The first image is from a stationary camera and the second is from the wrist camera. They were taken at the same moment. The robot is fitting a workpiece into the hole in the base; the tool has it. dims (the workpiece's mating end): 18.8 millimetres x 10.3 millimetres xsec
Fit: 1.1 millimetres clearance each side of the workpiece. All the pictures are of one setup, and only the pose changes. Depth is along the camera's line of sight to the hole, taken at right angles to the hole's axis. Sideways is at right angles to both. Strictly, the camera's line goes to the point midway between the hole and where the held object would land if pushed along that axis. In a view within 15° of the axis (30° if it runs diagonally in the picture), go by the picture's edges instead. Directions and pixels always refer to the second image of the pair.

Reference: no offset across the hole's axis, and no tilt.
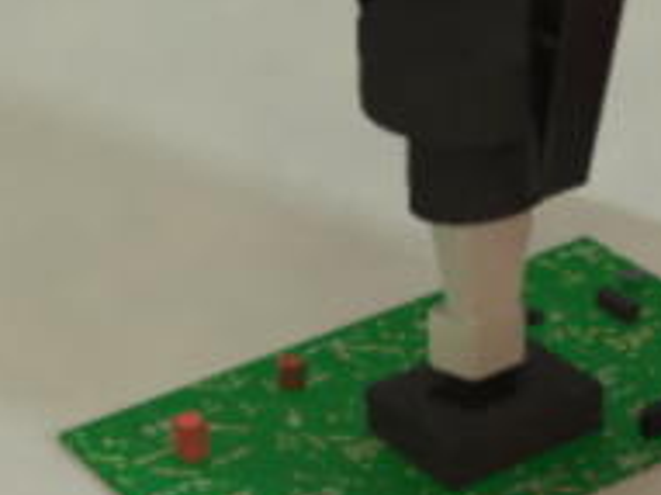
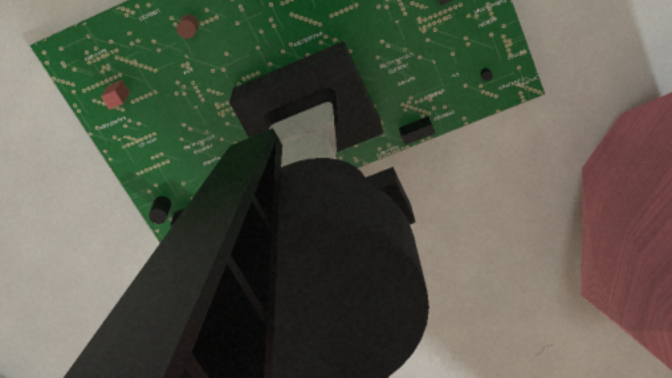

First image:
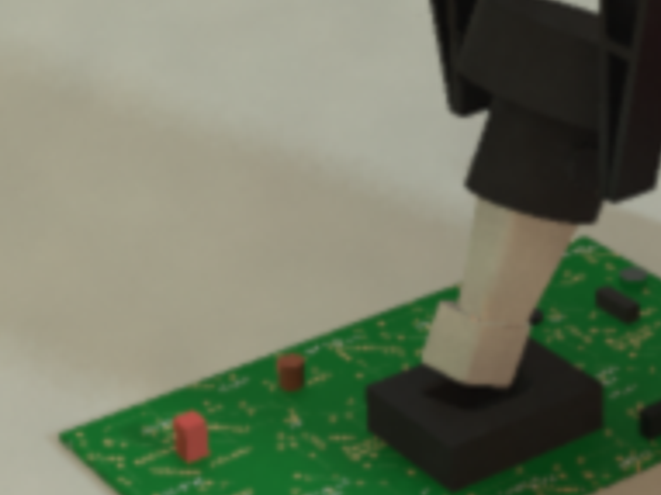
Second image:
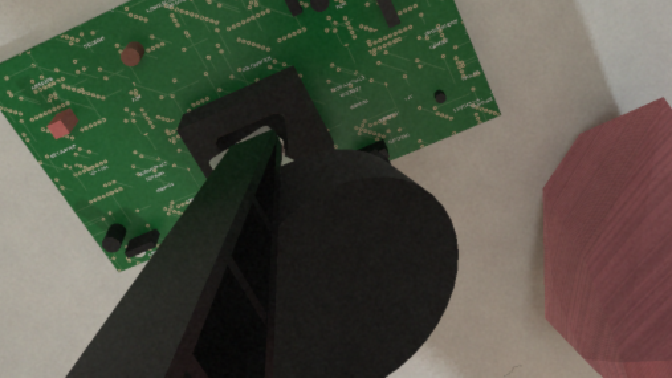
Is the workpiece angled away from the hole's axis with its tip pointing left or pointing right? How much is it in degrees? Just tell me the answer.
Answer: 19.8° left
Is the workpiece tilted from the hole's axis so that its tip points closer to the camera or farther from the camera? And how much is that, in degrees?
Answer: 13.5° farther

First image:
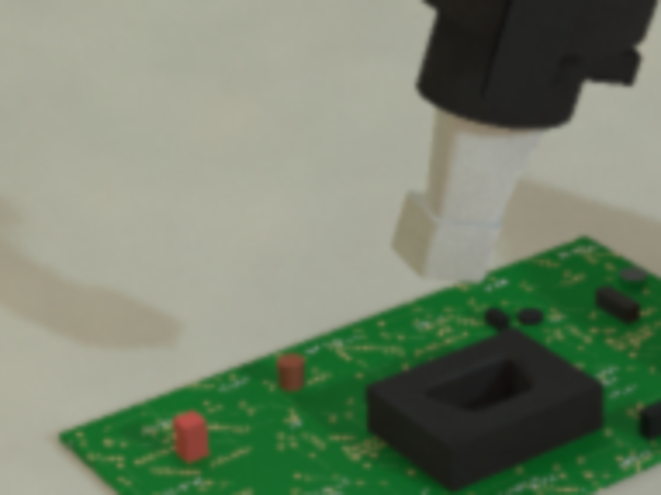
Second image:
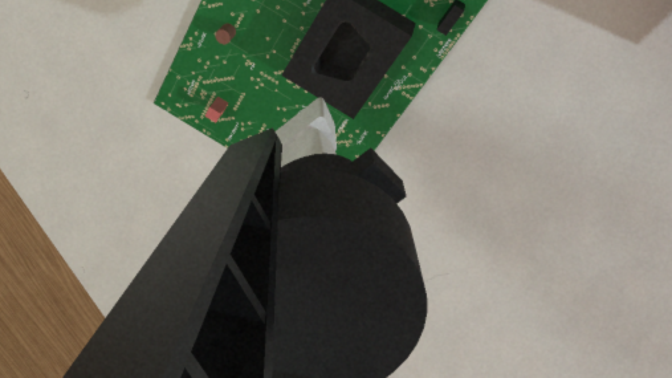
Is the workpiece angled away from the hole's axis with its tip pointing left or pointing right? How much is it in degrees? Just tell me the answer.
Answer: 12.2° left
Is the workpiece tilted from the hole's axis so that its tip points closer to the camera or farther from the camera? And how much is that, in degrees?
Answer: 10.7° farther

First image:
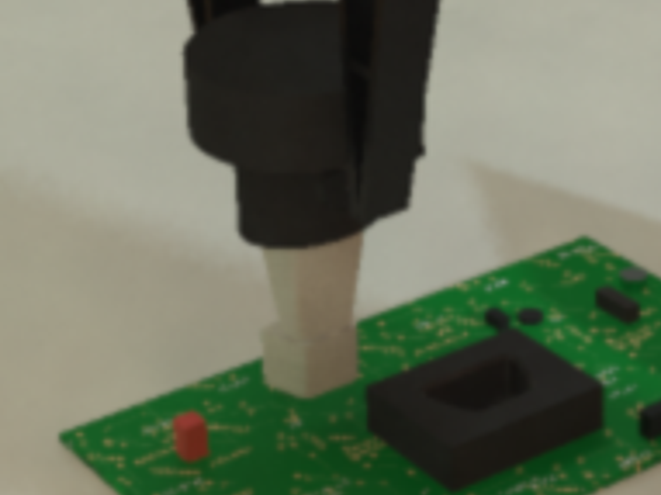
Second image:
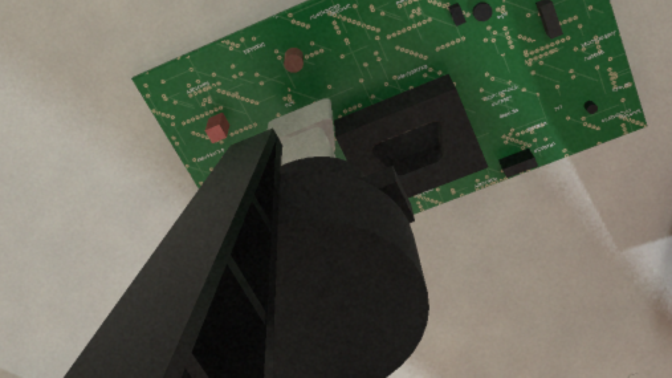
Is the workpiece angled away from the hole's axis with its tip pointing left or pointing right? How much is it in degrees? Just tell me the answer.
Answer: 0.3° left
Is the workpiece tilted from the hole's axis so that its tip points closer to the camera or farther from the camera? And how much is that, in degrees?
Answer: 1.2° closer

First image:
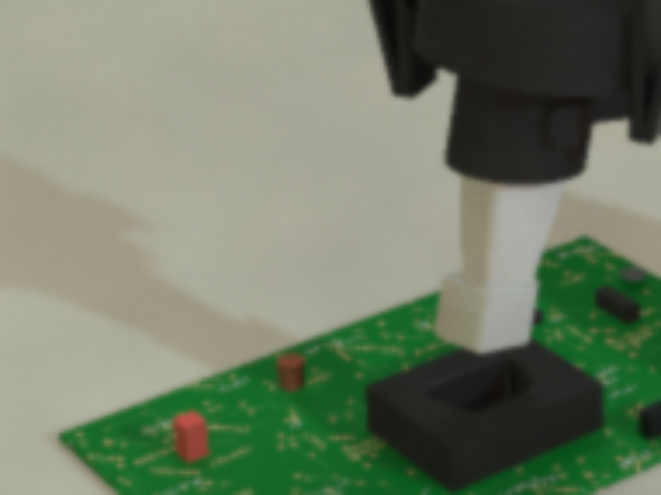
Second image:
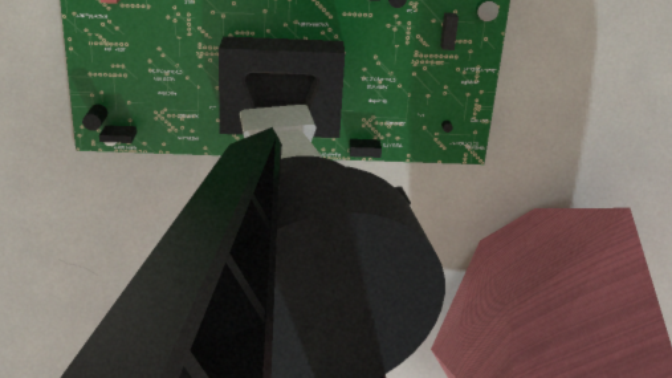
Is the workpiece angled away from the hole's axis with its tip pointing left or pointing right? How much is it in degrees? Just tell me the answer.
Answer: 11.2° left

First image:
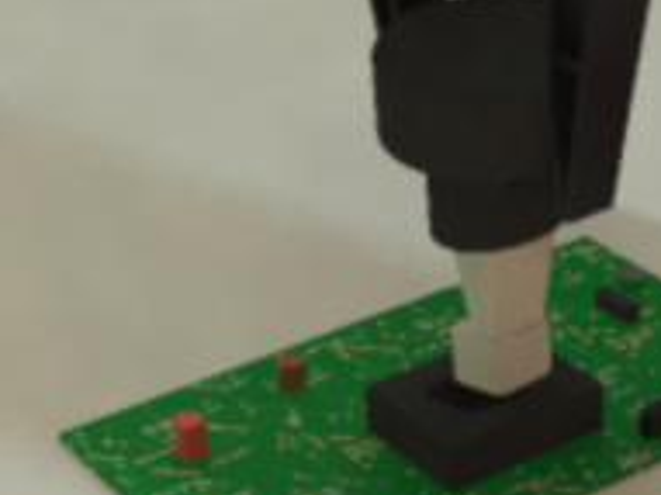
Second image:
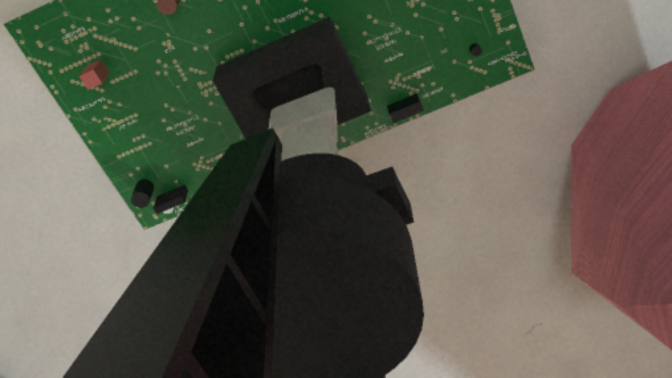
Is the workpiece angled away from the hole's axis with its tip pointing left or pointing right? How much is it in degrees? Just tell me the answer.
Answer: 2.8° right
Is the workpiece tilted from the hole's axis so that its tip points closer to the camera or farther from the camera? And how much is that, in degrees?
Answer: 4.3° closer
